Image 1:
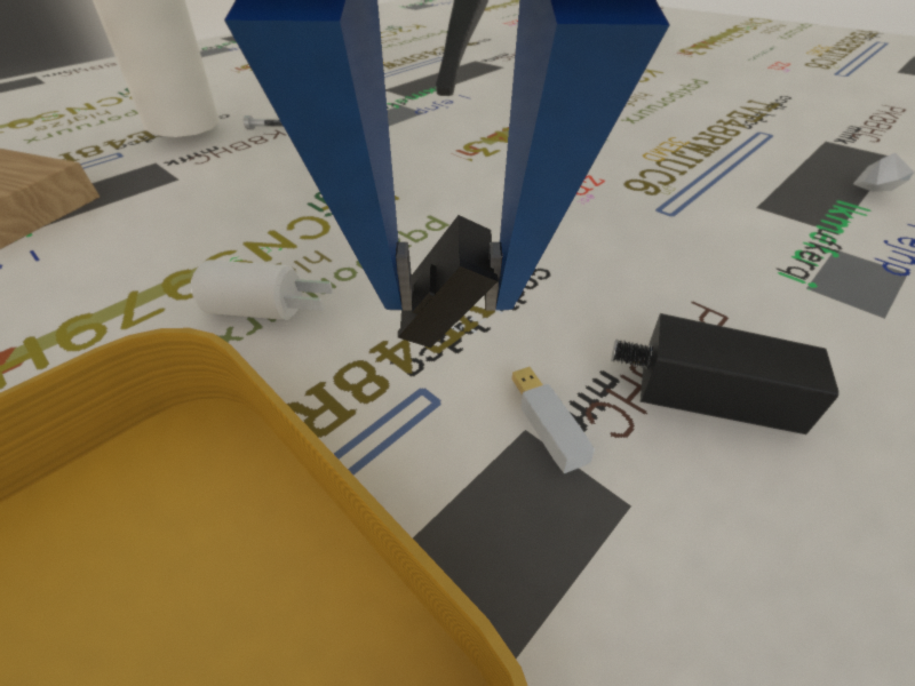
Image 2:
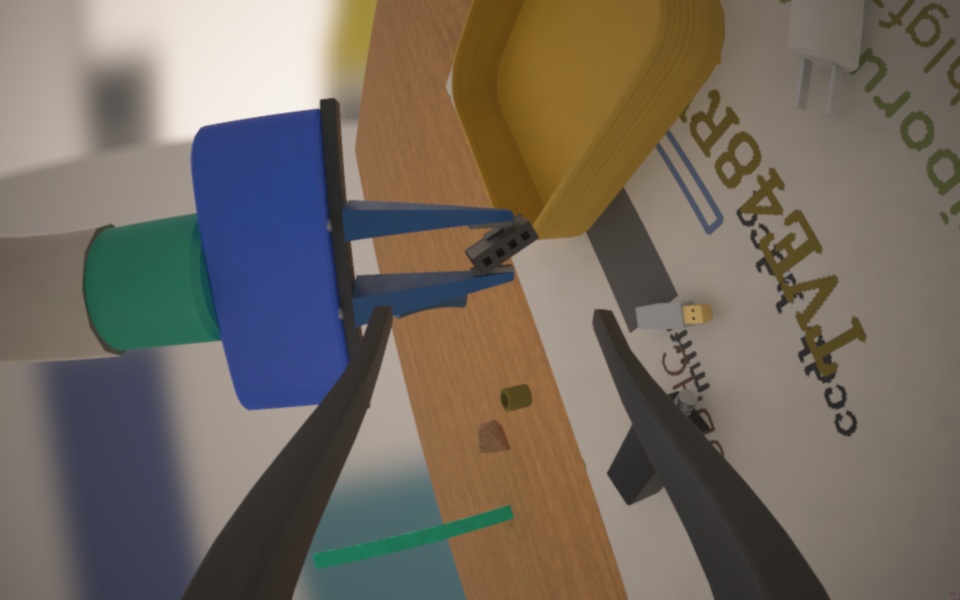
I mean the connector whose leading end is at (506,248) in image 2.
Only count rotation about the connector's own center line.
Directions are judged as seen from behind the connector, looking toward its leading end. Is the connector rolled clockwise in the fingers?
yes
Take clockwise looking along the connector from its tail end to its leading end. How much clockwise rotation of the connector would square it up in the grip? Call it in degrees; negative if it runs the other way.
-30
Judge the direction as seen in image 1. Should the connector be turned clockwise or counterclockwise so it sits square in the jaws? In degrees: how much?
30° counterclockwise
